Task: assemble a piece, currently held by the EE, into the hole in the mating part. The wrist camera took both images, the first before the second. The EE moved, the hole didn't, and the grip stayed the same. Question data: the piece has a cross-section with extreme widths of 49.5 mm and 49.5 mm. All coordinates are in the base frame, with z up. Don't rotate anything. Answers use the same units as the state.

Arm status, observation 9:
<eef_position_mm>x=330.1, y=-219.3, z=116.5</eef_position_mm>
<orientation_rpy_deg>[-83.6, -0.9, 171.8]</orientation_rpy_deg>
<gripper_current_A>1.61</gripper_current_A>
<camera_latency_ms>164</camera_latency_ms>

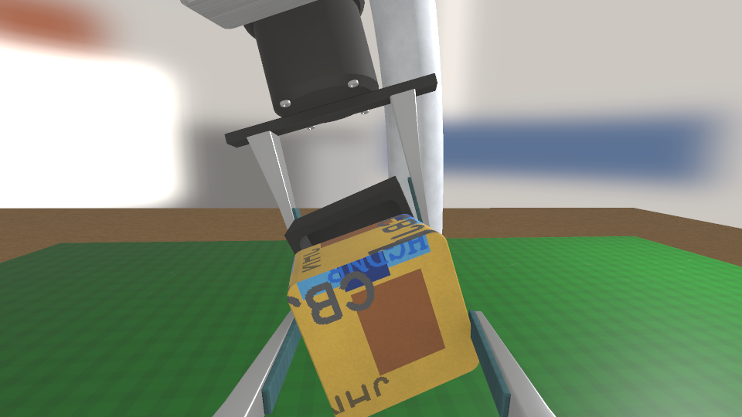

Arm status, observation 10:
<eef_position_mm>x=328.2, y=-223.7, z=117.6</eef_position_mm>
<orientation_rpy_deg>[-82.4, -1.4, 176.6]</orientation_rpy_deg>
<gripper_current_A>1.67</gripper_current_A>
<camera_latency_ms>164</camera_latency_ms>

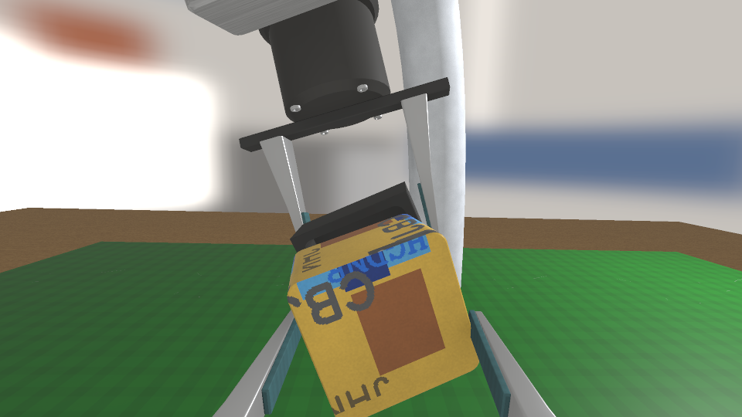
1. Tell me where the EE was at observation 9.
x=330.1, y=-219.3, z=116.5
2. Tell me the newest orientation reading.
[-82.4, -1.4, 176.6]
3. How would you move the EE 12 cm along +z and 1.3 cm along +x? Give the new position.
x=341.2, y=-223.7, z=237.6
